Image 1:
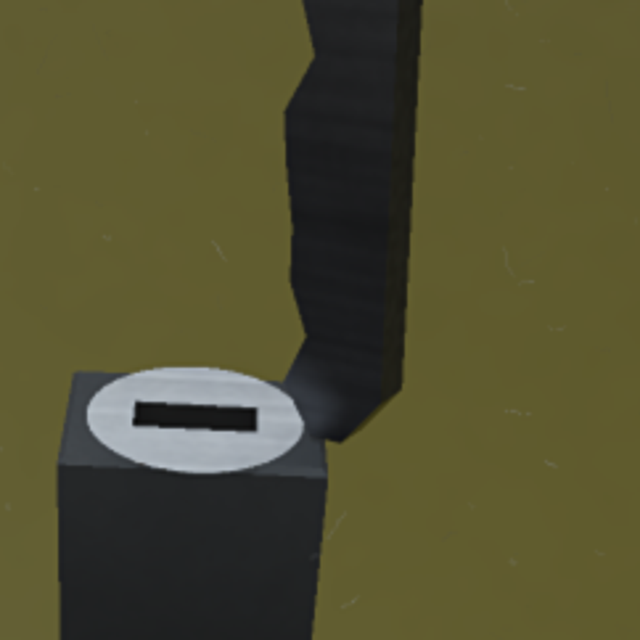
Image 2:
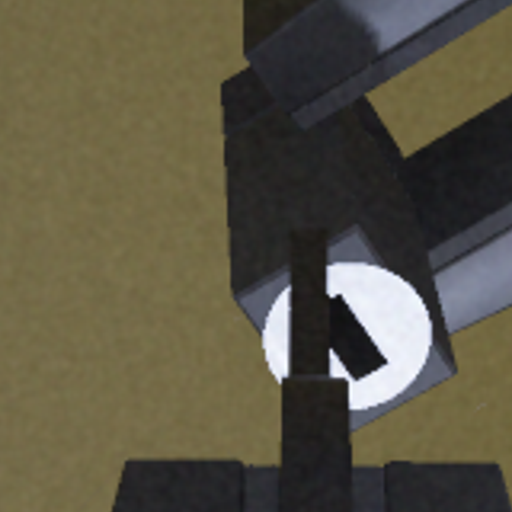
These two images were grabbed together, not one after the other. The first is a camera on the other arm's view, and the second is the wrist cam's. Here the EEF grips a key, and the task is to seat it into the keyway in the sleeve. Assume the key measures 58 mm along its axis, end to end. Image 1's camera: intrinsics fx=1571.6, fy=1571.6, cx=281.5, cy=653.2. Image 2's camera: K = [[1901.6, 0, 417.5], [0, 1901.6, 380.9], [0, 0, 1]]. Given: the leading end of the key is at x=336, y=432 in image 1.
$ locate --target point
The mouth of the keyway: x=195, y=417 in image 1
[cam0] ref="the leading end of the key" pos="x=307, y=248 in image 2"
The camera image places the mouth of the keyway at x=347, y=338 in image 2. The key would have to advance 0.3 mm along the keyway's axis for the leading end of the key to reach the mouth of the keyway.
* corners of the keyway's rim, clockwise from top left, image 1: x=134, y=401, x=257, y=408, x=258, y=433, x=131, y=427
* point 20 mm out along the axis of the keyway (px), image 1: x=210, y=79
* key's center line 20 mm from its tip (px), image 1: x=347, y=81
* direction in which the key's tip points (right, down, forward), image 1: [-0.01, 0.85, 0.52]
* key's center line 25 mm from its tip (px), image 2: x=309, y=451
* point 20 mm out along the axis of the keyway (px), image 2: x=369, y=476
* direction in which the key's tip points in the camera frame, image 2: [-0.05, -0.58, 0.81]
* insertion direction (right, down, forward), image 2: [-0.11, -0.49, 0.86]
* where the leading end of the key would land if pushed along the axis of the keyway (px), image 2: x=307, y=246
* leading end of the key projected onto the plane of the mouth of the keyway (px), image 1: x=336, y=437
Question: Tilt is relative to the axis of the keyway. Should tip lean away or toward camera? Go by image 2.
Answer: away
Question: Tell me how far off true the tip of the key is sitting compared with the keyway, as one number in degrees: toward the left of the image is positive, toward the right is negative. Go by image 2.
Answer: -4°
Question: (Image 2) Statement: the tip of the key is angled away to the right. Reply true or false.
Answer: true
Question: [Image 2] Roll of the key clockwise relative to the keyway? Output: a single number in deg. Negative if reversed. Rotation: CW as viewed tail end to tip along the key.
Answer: 33
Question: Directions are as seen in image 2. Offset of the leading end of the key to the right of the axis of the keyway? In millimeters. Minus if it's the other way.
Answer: -2.0
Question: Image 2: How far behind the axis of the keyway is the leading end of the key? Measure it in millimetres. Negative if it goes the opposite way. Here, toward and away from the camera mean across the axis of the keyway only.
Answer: -8.3
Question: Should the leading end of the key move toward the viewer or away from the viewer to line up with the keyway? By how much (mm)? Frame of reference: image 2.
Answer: away, 8.3 mm
